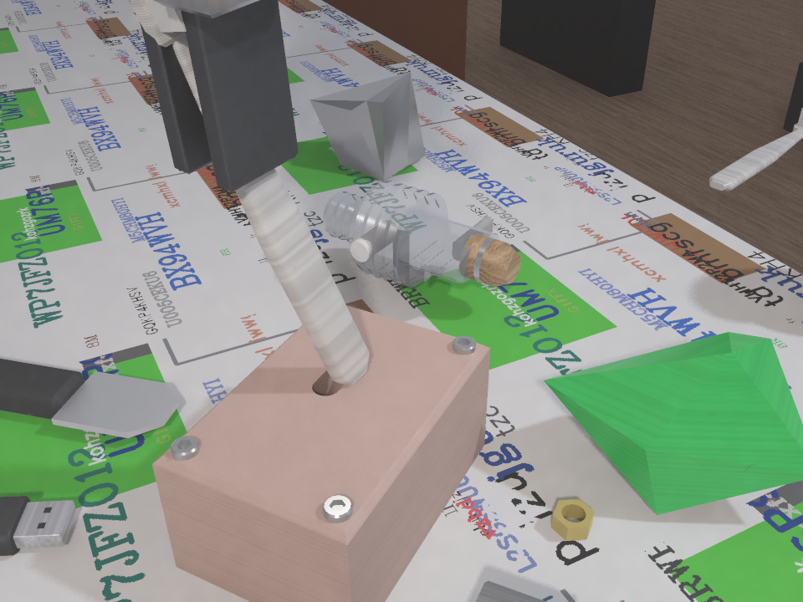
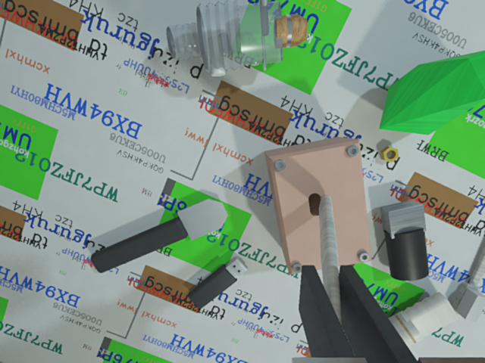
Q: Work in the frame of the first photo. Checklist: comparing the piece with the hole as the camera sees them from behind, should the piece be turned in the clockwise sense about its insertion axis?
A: No
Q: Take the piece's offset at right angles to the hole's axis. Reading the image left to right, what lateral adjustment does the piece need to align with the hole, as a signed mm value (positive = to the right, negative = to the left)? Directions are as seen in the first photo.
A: -5.7 mm
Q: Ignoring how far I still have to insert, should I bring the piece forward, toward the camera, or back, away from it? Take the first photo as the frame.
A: I should bring it back.
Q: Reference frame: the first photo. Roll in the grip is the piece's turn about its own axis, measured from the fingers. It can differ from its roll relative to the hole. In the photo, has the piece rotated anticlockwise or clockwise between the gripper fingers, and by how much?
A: It has rotated 3.5° clockwise between the fingers.
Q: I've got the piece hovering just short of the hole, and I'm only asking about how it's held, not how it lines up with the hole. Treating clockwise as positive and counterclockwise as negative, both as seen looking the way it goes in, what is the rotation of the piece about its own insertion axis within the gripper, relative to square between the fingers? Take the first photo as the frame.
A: 3.5°
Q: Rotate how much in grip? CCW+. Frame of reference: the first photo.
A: +3.5°
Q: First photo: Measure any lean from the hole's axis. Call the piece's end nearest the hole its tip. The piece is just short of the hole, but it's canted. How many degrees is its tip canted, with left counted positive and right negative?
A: -19.2°
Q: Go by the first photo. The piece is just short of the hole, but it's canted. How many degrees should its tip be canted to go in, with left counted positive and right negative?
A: +19.2°
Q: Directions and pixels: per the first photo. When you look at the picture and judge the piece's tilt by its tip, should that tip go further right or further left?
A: The tip should go further left.
